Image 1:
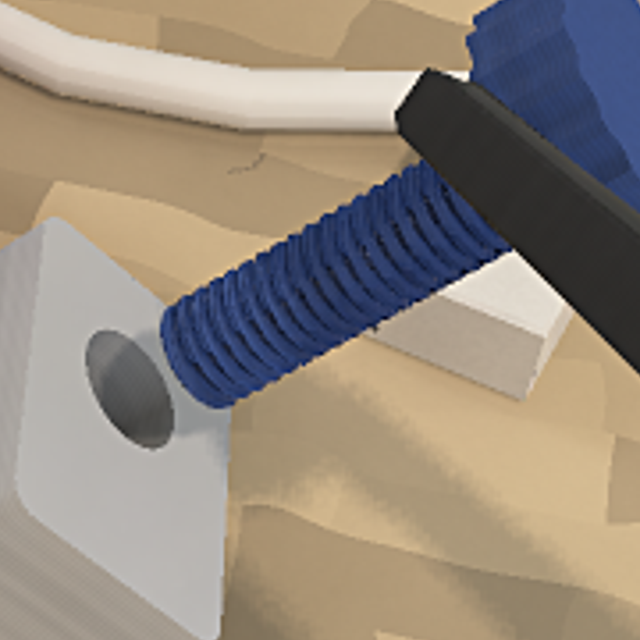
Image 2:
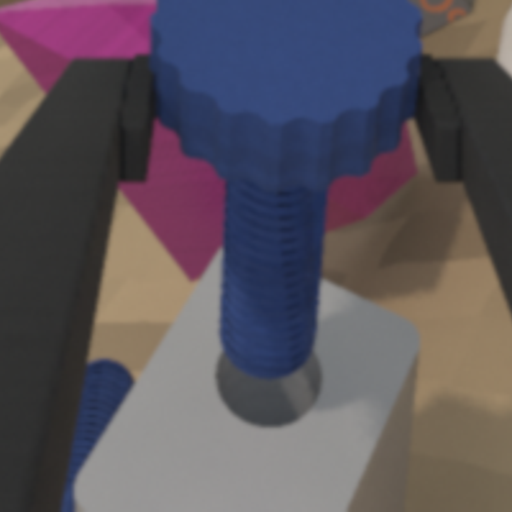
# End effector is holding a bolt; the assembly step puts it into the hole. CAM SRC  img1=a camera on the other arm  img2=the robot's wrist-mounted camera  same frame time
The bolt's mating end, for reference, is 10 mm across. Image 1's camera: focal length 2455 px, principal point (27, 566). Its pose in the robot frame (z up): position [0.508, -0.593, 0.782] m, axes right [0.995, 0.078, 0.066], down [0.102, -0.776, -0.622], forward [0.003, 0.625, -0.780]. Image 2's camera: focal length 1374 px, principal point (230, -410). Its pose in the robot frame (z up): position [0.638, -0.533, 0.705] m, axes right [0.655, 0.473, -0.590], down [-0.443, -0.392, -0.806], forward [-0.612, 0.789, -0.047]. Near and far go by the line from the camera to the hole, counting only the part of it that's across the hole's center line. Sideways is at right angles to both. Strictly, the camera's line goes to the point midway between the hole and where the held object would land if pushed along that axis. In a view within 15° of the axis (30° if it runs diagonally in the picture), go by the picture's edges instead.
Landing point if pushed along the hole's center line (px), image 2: (266, 381)
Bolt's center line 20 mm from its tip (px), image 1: (392, 246)
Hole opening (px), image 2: (268, 374)
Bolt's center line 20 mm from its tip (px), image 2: (275, 199)
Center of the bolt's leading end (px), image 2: (267, 336)
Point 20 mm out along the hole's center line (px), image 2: (271, 245)
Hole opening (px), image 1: (130, 388)
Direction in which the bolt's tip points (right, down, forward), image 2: [-0.03, 0.89, 0.45]
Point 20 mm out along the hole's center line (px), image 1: (316, 281)
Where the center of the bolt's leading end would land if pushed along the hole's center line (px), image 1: (131, 395)
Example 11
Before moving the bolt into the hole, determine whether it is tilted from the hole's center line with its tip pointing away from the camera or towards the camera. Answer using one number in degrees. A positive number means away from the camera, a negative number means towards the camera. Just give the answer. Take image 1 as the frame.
-1
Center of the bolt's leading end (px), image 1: (195, 358)
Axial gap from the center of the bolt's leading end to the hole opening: 0.0072 m
